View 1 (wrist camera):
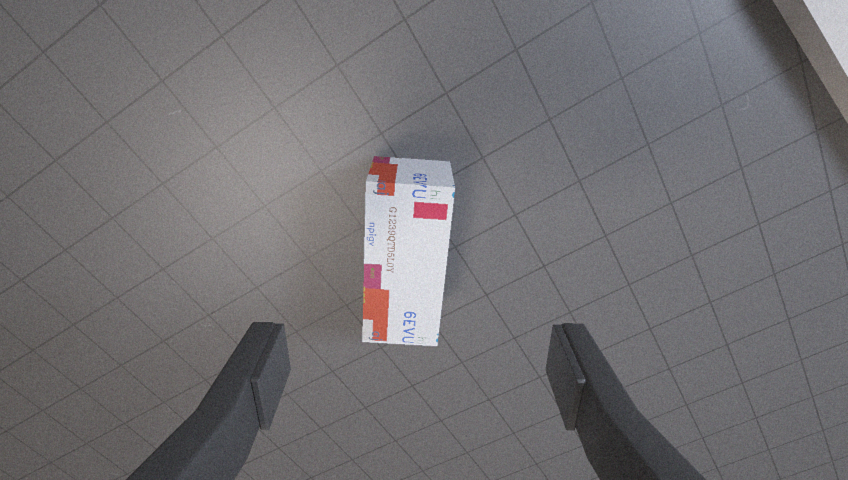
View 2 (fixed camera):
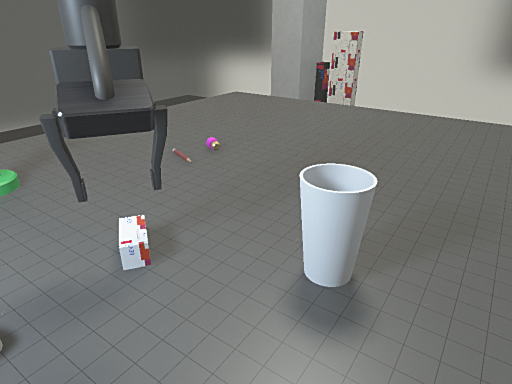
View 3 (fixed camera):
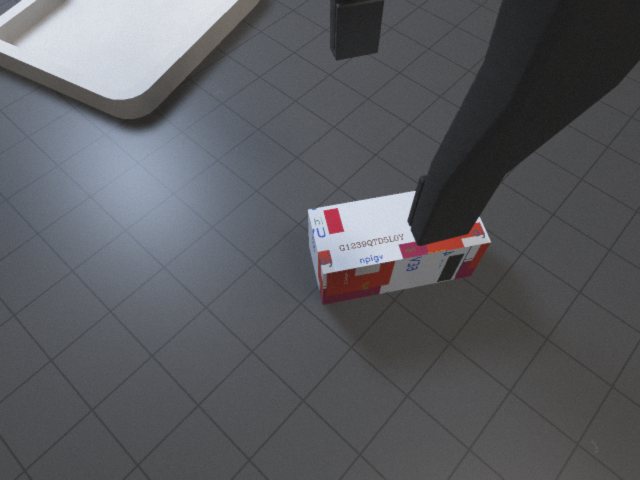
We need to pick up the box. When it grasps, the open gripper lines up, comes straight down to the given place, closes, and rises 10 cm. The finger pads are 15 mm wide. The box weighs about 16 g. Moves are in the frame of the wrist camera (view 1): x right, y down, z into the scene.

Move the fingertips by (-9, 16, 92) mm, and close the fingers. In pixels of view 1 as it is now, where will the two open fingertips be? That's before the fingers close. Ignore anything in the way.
(327, 334) and (476, 335)

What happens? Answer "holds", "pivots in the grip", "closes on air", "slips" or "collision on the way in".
closes on air

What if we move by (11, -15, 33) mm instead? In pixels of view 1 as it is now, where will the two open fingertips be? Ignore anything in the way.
(349, 277) and (554, 277)

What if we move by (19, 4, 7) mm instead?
(365, 356) and (611, 356)

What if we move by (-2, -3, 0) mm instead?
(282, 335) and (542, 336)
